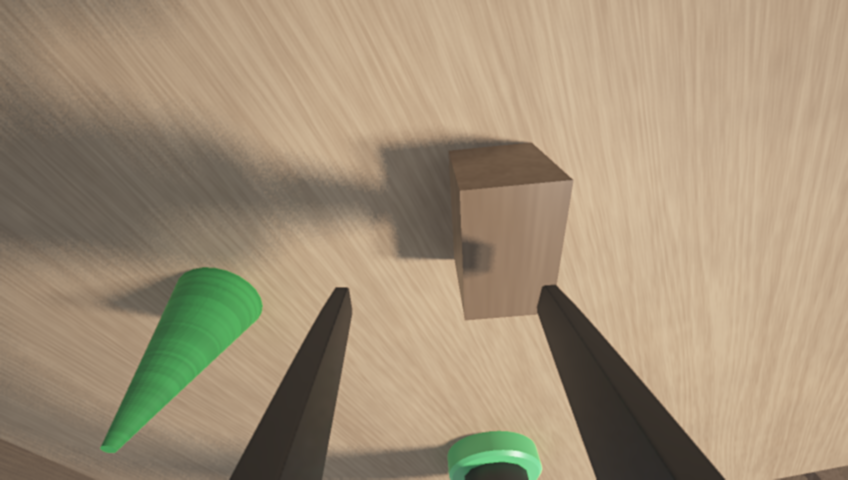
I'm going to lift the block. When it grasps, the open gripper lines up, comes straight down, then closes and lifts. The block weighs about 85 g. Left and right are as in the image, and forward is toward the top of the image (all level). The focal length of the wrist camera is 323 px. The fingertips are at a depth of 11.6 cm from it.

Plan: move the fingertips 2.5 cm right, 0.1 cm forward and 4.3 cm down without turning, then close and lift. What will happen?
It's held firmly, and lifts cleanly.

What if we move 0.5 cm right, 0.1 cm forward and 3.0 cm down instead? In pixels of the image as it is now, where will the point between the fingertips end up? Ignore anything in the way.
(450, 249)

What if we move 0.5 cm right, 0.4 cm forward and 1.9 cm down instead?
(455, 258)

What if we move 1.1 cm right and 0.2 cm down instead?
(474, 294)

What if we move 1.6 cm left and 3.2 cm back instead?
(403, 356)
